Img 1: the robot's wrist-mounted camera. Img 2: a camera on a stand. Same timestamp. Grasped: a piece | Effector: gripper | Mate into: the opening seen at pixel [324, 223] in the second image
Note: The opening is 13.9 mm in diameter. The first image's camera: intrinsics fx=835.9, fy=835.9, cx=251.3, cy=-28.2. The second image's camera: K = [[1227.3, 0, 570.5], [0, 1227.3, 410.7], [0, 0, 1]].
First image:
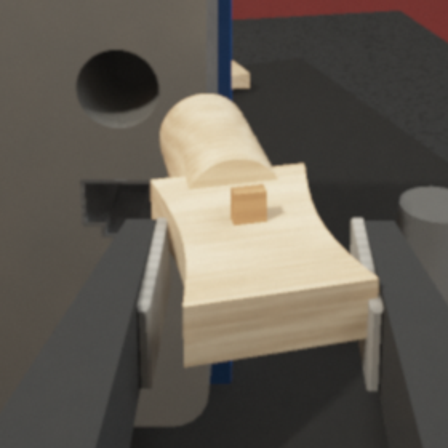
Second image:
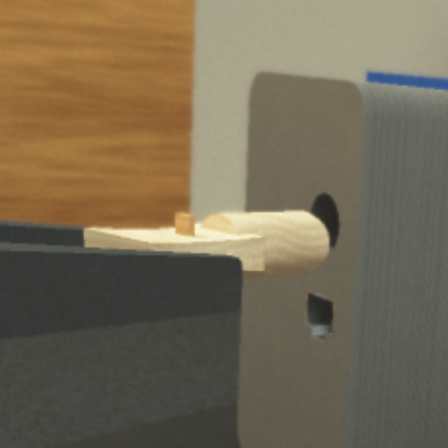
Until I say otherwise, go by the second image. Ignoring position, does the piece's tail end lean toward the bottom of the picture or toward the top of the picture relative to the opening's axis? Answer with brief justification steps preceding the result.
Tip at [312, 242]
30 mm back along its center line: [196, 248]
If it were straight, that would be at [177, 241]
The difference has a component of 7.0 px toward the bottom of the picture
At about 5.12 px/mm, that's 7.0 / 5.12 = 1.4 mm
Its tail end leans asin(1.4 / 30) = 3° that way, so its tip points toward the top of the picture
So: Down

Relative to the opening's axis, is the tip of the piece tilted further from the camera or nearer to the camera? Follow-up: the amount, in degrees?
14 deg further

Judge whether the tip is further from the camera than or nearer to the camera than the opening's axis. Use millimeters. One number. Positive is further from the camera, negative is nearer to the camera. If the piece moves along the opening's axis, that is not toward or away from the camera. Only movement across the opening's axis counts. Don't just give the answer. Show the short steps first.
The second image: tip at [312, 242], opening at [324, 223]
The first image: tip at [200, 127], opening at [117, 89]
Let g be the gap along the axis, d the offset away from the second image's camera, and s the offset downward in the second image
s ≈ 4.1 mm
In the second image it looks 2.5 mm out along the axis: 0.88 g + 0.48 d = 2.5
In the first image it looks 14.0 mm across the axis (right is positive): -0.84 d + 0.54 s = 14.0
Solving: g = 10.5 mm, d = -14.0 mm
So: -14.0
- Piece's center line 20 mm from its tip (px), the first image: [226, 189]
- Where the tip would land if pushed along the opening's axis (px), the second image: [355, 242]
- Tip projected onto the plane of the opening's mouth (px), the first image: [204, 102]
